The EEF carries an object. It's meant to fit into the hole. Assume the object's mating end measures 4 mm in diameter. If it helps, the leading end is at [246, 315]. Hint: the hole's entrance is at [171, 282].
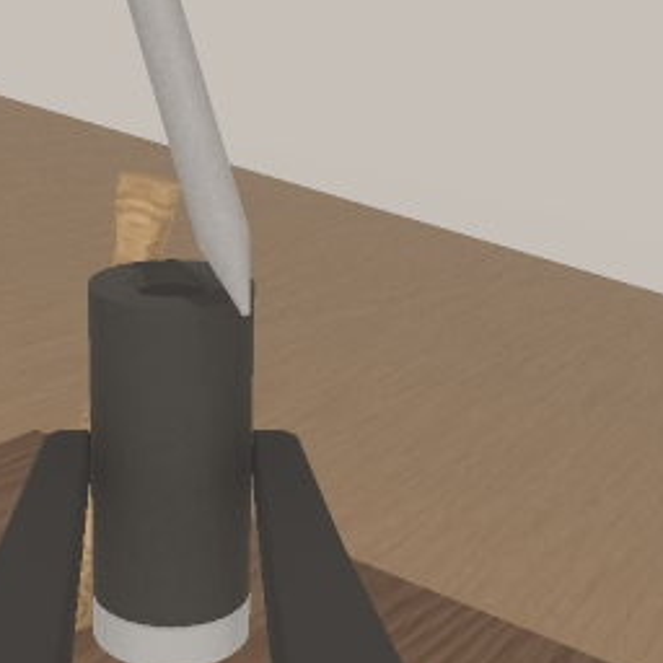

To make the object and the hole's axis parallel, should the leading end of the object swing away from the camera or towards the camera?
Away

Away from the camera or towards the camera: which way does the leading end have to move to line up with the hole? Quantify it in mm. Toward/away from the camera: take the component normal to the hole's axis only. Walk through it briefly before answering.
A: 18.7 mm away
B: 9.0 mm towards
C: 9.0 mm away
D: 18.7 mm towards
Leading end at [246, 315], hole at [171, 282]
Gap along the axis ≈ 0.3 mm
Pushed straight in, it lands at [246, 318]
Its miss has a component of 35.4 px towards the camera
Scale that way ≈ 3.92 px/mm
Offset = 35.4 / 3.92 = 9.0 mm
=> C

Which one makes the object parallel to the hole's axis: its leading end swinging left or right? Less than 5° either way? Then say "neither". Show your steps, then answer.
Leading end at [246, 315]
20 mm back along its center line: [173, 68]
If it were straight, that would be at [250, 49]
The difference has a component of 76.3 px left
At about 13.45 px/mm, that's 76.3 / 13.45 = 5.7 mm
Its rear end leans asin(5.7 / 20) = 17° that way, so its leading end points right
=> Left

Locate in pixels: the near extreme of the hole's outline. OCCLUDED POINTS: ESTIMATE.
[170, 293]

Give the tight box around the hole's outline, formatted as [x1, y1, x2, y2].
[136, 272, 205, 293]

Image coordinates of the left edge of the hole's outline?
[136, 282]

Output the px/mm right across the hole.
12.4

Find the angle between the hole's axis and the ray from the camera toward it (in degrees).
73
